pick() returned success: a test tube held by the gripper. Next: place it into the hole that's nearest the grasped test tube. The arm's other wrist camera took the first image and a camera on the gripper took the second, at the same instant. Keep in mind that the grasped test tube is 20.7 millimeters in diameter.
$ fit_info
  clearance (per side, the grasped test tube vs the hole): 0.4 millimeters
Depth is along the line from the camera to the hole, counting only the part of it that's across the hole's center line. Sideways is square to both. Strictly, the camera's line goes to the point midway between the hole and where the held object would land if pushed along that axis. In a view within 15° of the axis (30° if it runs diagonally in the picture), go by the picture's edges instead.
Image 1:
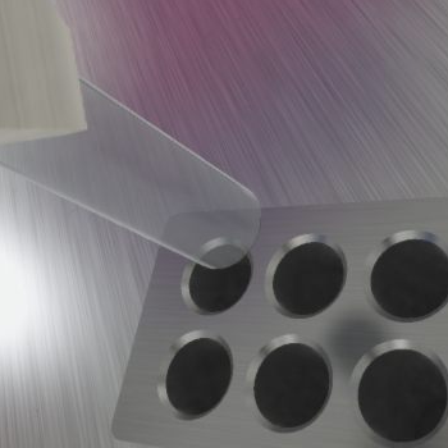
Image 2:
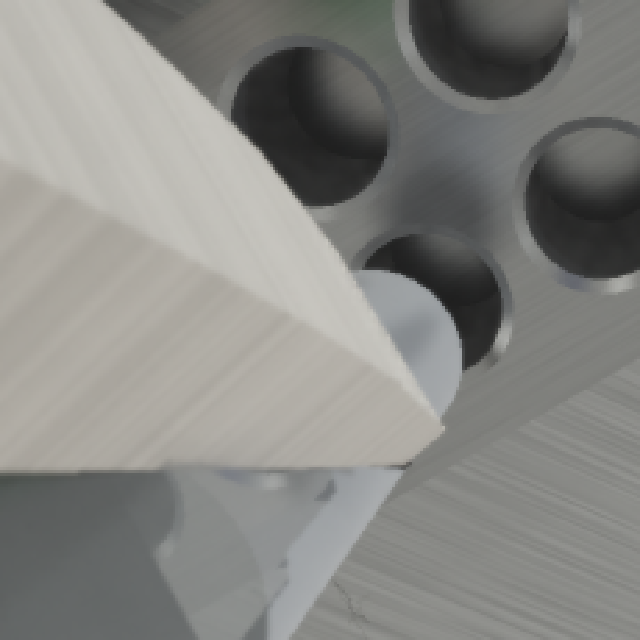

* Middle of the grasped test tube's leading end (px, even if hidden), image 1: [226, 227]
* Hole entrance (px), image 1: [304, 275]
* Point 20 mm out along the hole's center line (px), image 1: [271, 244]
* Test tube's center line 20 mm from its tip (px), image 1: [174, 197]
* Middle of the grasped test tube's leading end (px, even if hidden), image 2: [376, 356]
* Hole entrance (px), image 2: [426, 310]
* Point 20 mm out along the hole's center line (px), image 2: [411, 347]
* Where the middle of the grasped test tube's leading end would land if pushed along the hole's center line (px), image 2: [413, 279]
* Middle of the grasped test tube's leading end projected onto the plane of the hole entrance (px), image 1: [299, 291]
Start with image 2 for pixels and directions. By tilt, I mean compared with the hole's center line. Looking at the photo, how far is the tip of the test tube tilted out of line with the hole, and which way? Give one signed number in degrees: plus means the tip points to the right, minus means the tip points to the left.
5°
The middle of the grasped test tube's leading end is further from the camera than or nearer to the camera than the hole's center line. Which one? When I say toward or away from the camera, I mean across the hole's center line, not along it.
Nearer
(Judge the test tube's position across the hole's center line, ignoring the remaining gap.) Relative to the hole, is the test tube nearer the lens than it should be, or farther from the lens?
Nearer
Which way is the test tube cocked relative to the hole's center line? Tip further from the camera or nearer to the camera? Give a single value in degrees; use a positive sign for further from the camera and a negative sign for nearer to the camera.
+6
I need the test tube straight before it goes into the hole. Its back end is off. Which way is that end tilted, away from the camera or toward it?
Toward the camera.
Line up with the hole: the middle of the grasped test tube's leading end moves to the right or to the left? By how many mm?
Right, 3.5 mm
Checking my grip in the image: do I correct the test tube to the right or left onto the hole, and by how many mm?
Right, 3.5 mm
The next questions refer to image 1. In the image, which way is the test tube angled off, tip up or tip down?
Tip up
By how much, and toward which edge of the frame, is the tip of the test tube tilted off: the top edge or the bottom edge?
7° toward the top edge
